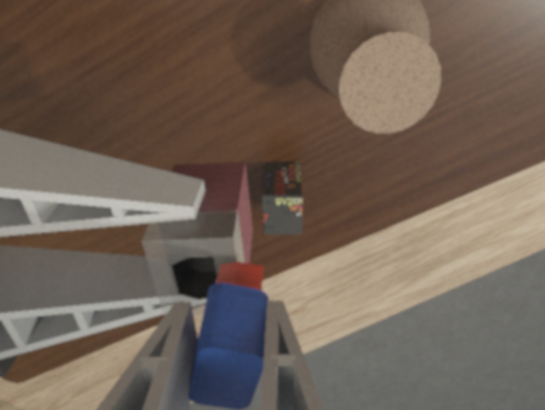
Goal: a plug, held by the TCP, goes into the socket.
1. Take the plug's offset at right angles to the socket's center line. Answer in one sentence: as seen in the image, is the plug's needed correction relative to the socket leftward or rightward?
Its needed correction is leftward.
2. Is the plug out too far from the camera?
No
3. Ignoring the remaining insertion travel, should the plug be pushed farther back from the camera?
Yes.
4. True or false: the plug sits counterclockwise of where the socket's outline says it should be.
False.
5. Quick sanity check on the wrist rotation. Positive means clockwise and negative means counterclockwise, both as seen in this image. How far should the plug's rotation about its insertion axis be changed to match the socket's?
-17.4°
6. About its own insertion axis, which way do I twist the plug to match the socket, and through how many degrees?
Counterclockwise, through 17.4 degrees.
